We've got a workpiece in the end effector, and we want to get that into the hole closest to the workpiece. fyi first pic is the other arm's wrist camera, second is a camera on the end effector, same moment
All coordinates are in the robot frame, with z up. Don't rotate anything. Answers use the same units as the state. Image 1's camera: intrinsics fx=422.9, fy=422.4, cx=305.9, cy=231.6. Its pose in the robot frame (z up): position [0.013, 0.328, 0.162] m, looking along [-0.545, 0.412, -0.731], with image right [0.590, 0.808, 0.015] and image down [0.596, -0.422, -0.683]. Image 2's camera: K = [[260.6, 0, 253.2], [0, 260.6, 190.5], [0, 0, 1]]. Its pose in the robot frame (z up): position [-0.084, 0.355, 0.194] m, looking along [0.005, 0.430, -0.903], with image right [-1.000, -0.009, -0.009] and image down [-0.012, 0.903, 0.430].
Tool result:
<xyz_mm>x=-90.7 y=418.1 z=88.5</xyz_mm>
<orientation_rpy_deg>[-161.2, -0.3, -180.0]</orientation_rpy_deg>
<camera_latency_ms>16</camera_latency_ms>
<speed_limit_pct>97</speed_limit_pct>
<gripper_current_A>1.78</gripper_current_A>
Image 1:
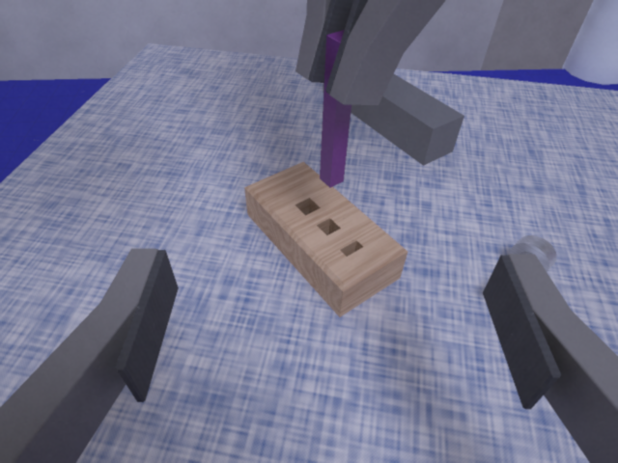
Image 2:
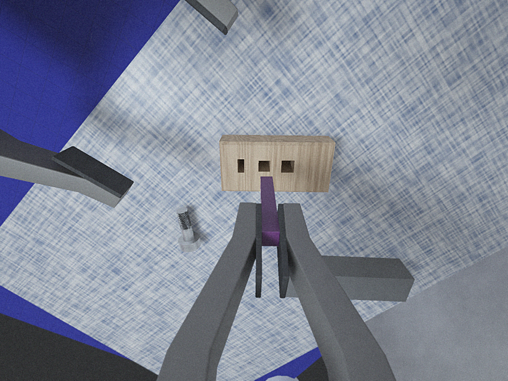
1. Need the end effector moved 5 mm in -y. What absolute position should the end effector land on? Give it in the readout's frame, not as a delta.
x=-90.7 y=413.1 z=88.5
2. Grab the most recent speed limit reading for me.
97%
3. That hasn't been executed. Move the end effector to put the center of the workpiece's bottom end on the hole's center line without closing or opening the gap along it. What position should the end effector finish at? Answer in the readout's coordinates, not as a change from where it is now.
x=-90.3 y=418.1 z=88.5
